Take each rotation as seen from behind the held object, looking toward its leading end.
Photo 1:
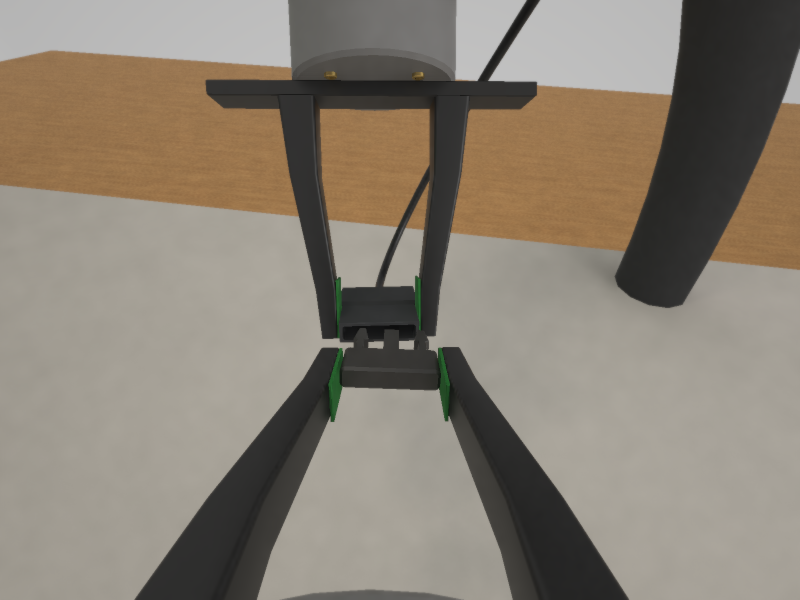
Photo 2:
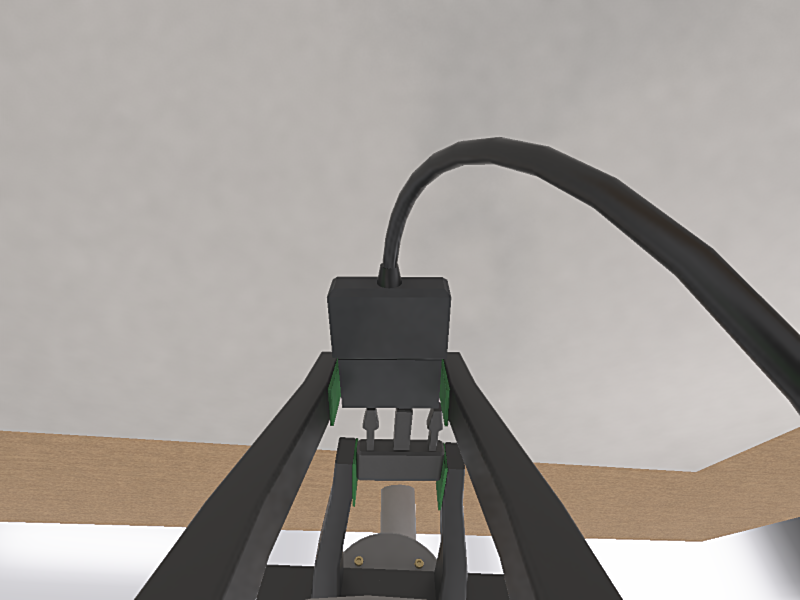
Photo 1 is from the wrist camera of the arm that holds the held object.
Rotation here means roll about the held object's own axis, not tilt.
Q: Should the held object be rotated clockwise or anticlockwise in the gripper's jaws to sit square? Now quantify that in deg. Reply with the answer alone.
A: 3° anticlockwise
